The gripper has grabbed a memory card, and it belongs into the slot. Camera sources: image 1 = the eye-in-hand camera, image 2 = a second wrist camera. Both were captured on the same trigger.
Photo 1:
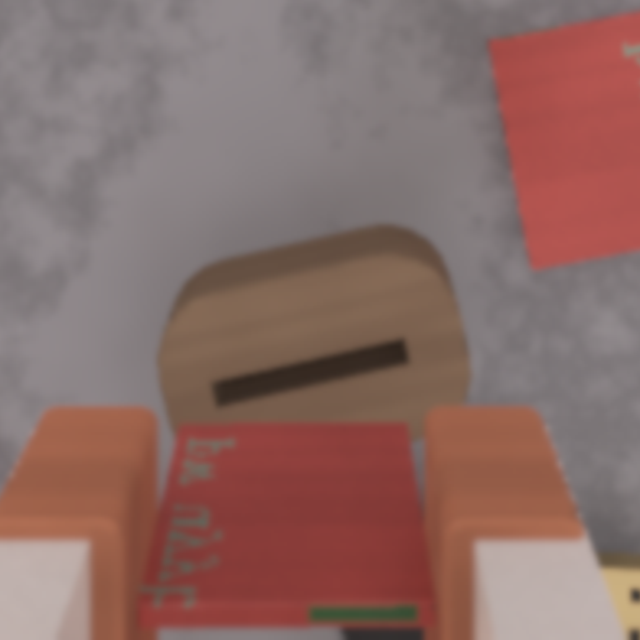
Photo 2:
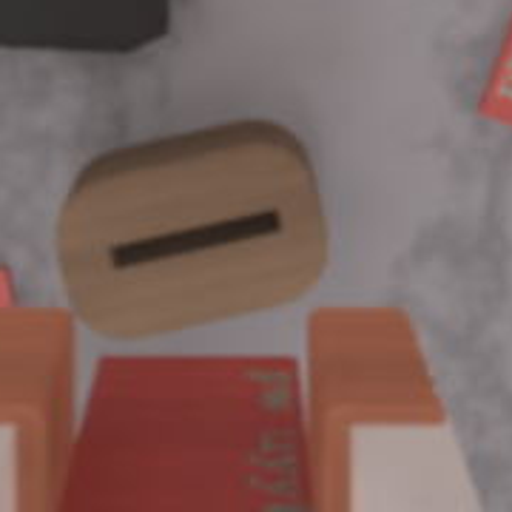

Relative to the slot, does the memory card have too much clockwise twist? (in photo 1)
Yes.

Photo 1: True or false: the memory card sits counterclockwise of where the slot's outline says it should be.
False.

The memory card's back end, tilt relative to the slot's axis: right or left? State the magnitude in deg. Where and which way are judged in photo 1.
right, 1°

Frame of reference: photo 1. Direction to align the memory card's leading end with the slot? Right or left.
right

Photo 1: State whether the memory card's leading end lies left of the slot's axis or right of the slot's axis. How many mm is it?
left, 1.5 mm

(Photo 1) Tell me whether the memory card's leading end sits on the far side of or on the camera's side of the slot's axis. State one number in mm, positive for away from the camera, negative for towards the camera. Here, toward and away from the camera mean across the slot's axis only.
-4.8

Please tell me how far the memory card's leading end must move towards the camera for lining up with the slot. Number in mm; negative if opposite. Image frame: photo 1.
-4.8
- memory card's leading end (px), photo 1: (293, 431)
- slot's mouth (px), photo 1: (310, 373)
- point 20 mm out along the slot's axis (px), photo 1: (307, 446)
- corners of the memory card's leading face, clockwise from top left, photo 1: (179, 422), (407, 421), (407, 440), (179, 442)
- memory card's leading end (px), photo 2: (199, 363)
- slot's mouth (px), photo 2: (195, 239)
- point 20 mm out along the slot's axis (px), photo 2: (190, 298)
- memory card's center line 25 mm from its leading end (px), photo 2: (188, 486)
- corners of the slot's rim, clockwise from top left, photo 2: (108, 247), (276, 208), (282, 231), (113, 270)
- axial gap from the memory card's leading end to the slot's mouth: 27.0 mm
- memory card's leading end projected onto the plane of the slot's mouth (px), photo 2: (203, 272)
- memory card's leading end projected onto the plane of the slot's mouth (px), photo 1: (300, 334)

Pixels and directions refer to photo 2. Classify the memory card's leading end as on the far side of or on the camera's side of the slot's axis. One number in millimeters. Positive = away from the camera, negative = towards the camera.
4.8

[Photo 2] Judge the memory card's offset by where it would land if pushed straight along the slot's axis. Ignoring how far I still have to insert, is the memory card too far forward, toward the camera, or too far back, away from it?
It's too far back.
